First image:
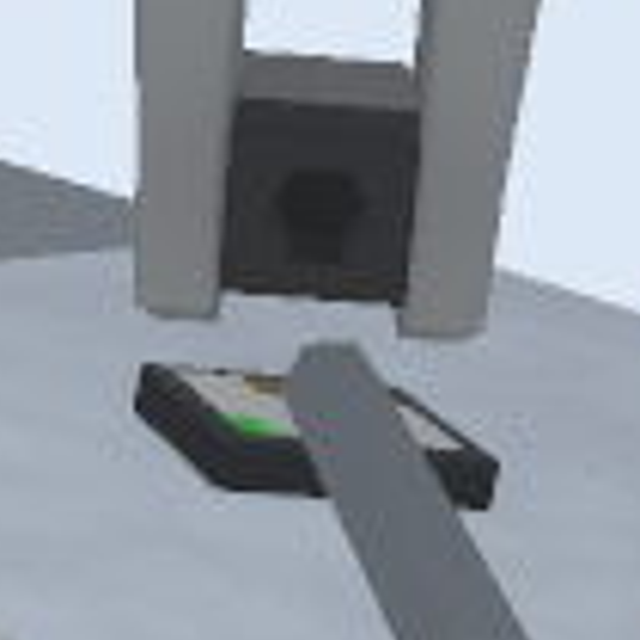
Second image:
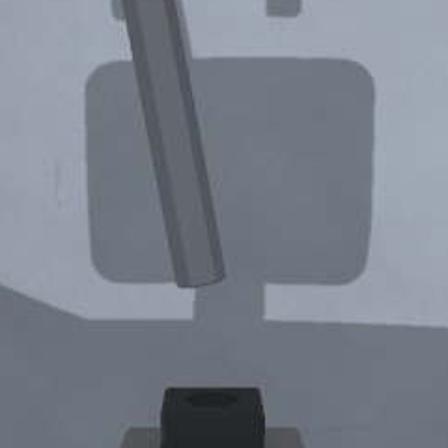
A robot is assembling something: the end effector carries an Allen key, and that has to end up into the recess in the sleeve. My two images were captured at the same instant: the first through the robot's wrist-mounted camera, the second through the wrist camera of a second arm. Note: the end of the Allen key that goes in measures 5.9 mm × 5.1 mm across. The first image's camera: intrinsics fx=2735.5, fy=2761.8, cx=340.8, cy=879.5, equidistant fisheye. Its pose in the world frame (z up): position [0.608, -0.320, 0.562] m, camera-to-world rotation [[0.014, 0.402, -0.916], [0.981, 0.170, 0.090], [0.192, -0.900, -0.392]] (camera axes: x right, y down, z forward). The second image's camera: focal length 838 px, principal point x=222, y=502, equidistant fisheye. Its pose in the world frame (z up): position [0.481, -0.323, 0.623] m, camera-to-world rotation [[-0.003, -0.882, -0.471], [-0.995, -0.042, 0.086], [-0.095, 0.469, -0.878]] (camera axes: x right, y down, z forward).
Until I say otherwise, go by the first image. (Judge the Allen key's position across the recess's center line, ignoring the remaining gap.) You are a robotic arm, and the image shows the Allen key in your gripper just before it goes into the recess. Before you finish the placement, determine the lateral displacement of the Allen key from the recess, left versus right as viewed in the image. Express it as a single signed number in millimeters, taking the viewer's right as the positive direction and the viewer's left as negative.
+0.7 mm

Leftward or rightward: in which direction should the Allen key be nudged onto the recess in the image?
Leftward

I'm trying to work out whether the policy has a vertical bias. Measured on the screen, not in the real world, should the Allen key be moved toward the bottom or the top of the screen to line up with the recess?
Top

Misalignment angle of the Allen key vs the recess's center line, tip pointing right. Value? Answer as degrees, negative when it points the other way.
-10

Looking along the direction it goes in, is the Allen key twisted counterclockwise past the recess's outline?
Yes.

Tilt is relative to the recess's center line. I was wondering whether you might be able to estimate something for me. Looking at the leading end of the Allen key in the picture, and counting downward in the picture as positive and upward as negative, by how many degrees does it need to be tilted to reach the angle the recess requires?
+2°

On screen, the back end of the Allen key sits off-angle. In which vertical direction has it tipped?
Down
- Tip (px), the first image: x=329, y=383
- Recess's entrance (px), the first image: x=318, y=216
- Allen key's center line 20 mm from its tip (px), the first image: x=398, y=517
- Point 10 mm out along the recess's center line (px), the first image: x=317, y=259
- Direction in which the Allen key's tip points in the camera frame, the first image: [-0.17, -0.49, 0.85]
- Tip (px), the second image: x=201, y=283
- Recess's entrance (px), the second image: x=212, y=399
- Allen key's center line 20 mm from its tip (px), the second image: x=170, y=117
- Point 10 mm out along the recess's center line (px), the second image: x=212, y=313
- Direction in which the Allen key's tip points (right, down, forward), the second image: [0.17, 0.91, 0.38]
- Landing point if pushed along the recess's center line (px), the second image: x=202, y=383
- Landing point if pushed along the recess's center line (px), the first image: x=330, y=322
